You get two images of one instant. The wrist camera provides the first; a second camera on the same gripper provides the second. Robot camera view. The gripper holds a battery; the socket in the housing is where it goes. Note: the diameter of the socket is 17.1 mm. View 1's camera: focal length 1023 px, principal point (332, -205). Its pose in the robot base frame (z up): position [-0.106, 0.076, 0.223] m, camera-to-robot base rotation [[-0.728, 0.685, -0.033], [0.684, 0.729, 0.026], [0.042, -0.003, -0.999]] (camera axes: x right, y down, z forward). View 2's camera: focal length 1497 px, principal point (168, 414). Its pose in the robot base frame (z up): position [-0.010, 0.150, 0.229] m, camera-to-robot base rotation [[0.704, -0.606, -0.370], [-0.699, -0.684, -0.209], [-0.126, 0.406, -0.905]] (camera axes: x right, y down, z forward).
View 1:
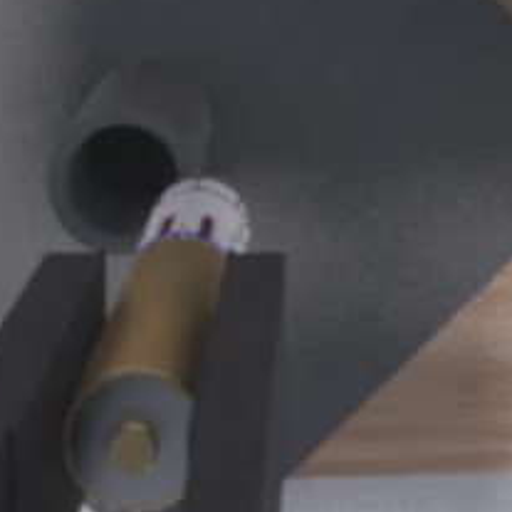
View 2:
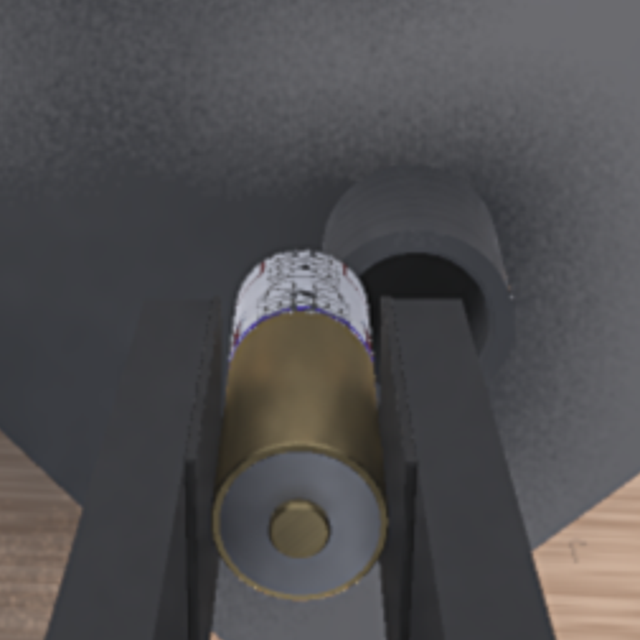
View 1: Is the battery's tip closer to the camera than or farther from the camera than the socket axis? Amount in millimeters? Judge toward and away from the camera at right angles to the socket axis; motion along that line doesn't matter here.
farther, 0.1 mm
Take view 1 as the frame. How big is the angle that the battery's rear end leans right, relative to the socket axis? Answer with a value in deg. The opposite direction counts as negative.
-2.2
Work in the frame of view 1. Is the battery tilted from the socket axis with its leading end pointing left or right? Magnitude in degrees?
right, 2.2 deg
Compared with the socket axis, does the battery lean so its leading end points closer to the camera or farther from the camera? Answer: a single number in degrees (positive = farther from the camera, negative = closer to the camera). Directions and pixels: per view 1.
-0.9
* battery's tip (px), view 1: (200, 226)
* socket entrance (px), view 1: (121, 181)
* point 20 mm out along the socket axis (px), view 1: (97, 237)
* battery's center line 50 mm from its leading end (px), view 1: (134, 442)
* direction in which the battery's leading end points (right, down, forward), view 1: [0.00, 0.00, 1.00]
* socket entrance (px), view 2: (413, 325)
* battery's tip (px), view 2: (301, 311)
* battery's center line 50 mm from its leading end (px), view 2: (299, 525)
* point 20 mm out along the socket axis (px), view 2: (418, 394)
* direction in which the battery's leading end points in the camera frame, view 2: [0.08, -0.40, 0.91]
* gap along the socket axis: 7.2 mm
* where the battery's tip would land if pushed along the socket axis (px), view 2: (304, 289)
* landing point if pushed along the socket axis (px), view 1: (204, 206)
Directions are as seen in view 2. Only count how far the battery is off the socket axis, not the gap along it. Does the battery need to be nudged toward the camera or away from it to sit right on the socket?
Away from it
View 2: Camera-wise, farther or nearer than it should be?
Nearer
